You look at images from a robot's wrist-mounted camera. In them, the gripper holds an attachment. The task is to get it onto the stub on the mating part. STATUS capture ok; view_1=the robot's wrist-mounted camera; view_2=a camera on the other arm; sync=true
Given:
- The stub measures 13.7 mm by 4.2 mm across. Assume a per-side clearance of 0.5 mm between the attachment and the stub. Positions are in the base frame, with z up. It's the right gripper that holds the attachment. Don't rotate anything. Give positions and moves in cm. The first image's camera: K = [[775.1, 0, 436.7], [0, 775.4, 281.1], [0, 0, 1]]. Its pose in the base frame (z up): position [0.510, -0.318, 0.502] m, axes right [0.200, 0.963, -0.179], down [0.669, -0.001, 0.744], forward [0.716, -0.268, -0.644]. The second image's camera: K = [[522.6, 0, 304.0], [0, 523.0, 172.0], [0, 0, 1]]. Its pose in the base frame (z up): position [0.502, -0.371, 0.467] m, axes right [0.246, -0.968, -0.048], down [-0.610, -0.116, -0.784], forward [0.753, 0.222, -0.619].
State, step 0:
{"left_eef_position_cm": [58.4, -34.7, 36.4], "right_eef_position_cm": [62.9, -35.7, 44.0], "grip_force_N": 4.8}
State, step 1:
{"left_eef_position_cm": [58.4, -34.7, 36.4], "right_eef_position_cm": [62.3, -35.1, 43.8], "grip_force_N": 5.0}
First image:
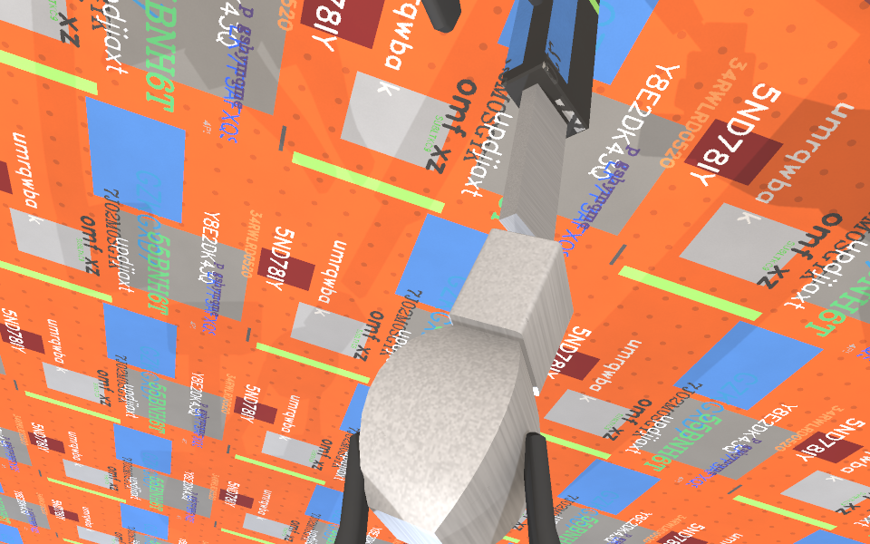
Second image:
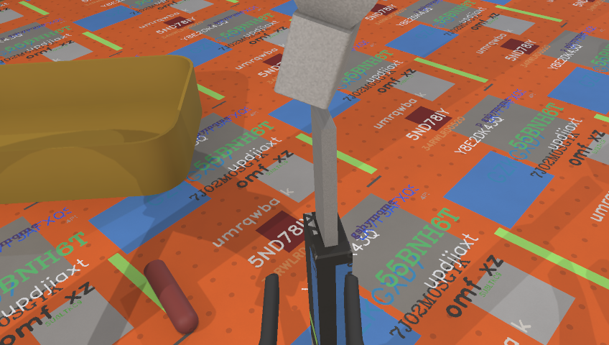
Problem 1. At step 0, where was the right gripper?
[62.9, -35.7, 44.0]
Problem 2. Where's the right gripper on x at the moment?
62.3
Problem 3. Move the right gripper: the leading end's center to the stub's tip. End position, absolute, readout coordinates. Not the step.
[62.4, -35.4, 42.8]
